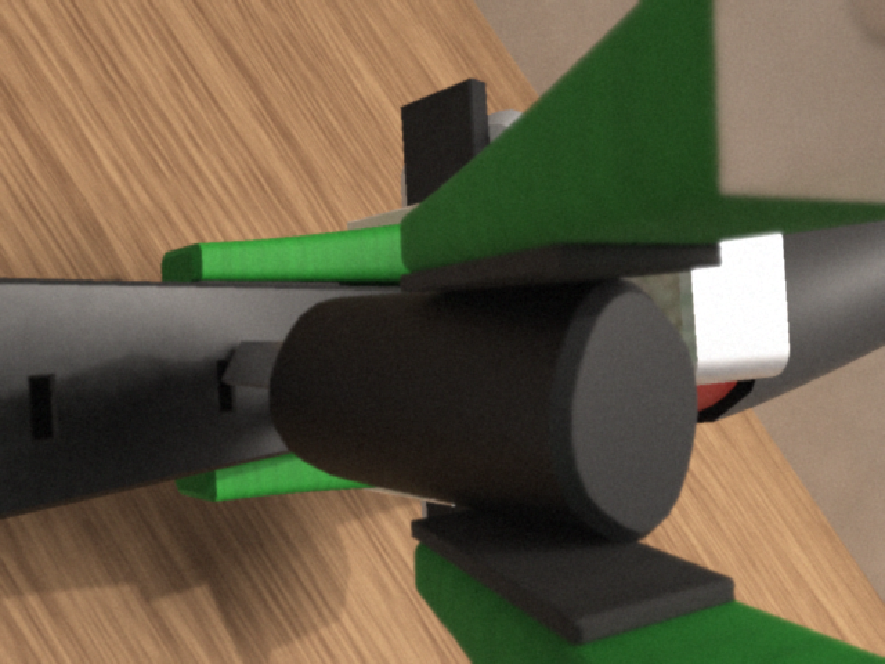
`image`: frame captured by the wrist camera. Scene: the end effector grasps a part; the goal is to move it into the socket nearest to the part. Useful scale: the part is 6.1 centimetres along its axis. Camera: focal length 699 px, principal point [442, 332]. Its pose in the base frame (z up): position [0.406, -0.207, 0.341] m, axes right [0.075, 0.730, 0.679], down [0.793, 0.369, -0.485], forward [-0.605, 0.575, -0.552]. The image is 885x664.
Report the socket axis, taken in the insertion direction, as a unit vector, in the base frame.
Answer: [-0.38, -0.23, -0.90]
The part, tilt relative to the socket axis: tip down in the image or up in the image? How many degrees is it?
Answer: 3° up
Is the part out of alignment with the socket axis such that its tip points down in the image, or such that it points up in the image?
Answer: Up
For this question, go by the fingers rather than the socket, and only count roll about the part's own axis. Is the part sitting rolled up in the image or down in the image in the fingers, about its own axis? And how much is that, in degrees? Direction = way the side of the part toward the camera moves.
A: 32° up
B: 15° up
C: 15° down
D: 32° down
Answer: A
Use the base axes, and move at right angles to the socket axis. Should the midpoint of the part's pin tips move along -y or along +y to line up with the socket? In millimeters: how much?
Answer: 0.2 mm -y
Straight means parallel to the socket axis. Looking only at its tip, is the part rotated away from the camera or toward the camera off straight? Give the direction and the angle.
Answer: Away from the camera, 8°
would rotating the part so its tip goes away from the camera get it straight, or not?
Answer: no
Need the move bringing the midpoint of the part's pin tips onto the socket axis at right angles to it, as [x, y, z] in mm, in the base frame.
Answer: [0.1, -0.2, 0.0]
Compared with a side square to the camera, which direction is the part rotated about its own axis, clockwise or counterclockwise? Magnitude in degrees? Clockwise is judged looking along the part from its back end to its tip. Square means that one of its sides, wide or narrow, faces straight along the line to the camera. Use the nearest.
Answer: 22° clockwise
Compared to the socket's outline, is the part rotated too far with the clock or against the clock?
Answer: with
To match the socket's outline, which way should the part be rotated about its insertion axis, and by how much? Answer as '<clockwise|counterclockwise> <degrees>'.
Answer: counterclockwise 32
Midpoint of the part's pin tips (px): [268, 382]
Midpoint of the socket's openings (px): [262, 382]
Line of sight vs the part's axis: 32°
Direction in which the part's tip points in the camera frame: [-0.71, 0.01, 0.70]
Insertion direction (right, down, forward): [-0.80, 0.05, 0.59]
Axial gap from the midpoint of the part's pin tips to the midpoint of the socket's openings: 1.1 mm
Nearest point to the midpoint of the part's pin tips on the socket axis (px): [267, 382]
